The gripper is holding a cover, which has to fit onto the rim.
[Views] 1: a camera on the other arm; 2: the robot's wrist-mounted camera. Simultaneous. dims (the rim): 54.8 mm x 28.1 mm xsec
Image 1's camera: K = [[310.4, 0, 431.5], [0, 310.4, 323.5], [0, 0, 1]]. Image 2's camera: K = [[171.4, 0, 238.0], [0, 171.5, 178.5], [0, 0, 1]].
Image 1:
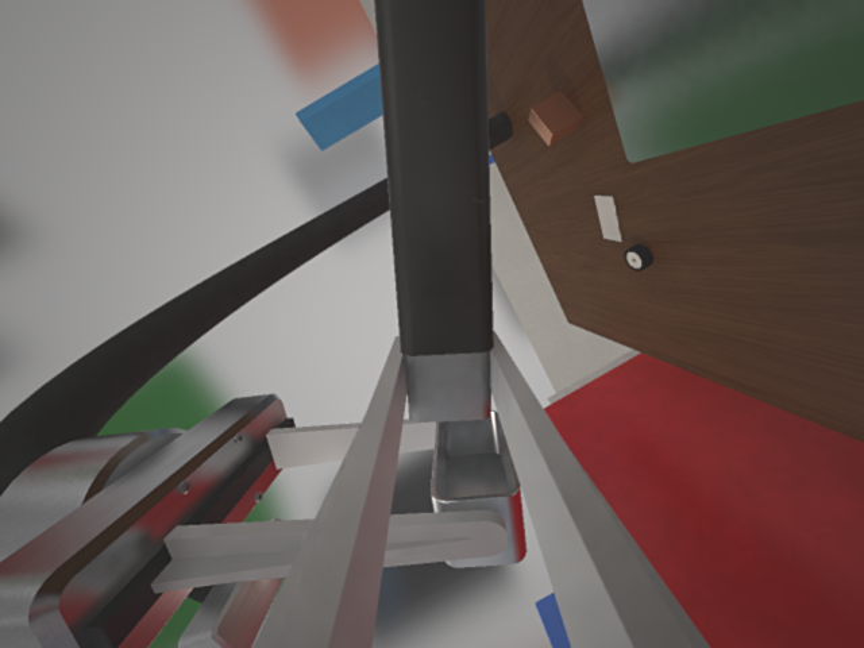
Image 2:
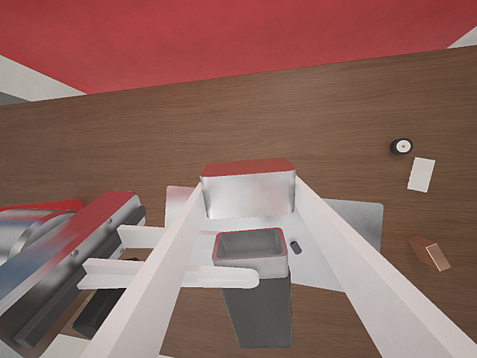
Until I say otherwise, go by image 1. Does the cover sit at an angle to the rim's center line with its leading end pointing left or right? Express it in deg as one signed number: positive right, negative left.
-5
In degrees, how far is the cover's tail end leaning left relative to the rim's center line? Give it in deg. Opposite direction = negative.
-5
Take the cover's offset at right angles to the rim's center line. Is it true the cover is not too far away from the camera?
No
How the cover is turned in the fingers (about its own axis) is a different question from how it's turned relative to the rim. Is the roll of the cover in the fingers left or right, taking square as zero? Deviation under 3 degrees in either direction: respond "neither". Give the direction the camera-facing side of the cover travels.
neither
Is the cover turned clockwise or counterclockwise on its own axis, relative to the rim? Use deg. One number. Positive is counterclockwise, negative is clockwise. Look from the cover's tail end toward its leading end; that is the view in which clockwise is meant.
3
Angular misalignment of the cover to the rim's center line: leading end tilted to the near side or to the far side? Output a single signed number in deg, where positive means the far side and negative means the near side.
-4
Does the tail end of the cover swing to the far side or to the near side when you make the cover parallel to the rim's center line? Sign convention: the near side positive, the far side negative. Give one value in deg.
4
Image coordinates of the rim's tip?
(447, 389)
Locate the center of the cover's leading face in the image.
(470, 446)
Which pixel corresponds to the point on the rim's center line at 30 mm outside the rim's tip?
(451, 455)
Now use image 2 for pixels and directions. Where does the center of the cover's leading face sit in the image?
(249, 204)
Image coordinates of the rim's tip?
(248, 242)
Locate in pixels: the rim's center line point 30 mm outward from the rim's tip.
(243, 211)
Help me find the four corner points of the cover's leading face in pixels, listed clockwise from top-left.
(212, 197), (284, 192), (297, 214), (205, 220)
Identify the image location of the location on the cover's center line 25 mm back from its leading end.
(247, 172)
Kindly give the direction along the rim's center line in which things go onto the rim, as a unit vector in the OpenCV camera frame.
[0.15, 0.89, 0.43]
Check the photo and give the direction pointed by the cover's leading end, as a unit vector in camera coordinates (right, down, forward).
[0.08, 0.93, 0.35]
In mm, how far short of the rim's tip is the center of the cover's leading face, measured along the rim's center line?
28.5 mm
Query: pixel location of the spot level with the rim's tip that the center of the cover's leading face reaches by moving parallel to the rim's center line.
(253, 233)
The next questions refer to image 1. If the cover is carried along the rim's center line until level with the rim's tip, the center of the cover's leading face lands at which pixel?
(468, 384)
